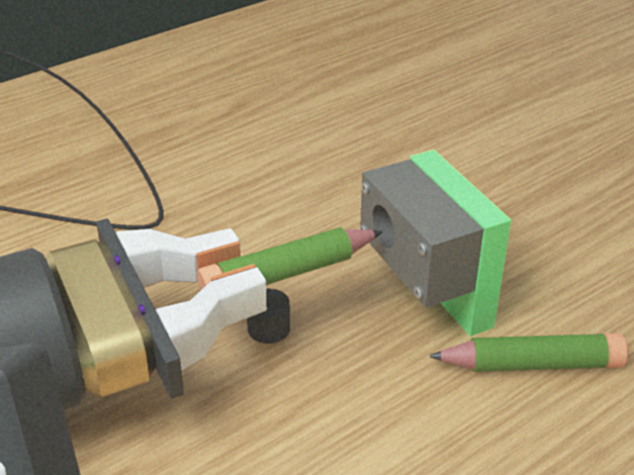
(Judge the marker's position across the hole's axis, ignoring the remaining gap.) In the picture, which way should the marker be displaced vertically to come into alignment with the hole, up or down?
Up
